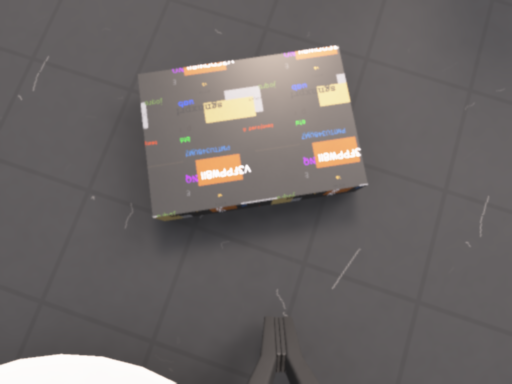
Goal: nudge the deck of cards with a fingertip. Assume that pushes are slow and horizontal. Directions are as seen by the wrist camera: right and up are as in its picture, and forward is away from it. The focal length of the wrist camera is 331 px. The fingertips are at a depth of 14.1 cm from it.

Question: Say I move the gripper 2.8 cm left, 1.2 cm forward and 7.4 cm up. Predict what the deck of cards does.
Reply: It slides, and turns clockwise by about 25° (seen from above).
